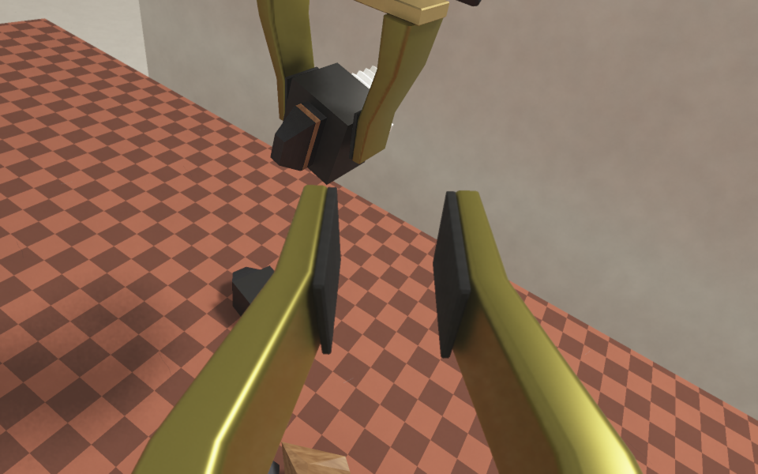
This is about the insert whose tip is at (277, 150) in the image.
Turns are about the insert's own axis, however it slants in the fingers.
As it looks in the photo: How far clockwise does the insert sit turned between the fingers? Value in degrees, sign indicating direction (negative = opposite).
+14

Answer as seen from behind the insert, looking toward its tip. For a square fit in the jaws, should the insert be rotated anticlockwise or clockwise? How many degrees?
clockwise, 14°

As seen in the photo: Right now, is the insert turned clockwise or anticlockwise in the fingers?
clockwise
